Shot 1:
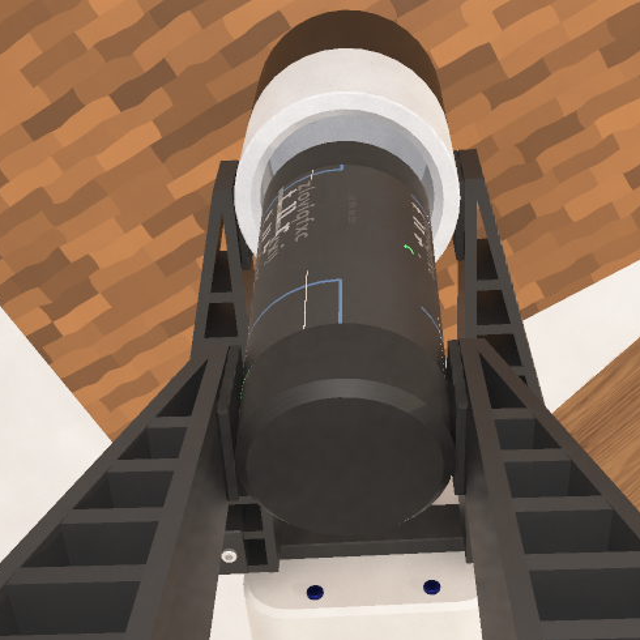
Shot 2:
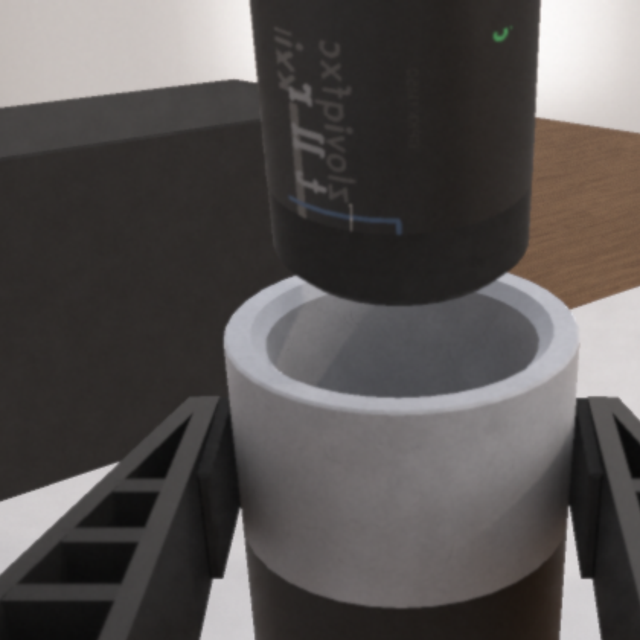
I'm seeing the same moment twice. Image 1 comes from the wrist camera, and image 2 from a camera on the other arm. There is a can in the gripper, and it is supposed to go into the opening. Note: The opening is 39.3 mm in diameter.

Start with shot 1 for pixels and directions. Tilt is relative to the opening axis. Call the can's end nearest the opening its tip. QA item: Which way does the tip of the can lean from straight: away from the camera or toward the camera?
The tip leans 7.3° toward the camera.
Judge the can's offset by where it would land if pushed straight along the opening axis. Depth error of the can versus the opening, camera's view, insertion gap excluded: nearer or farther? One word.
nearer
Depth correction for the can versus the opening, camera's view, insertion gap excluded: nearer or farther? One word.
farther
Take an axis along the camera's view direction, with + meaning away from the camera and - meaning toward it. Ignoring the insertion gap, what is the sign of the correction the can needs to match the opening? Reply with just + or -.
+
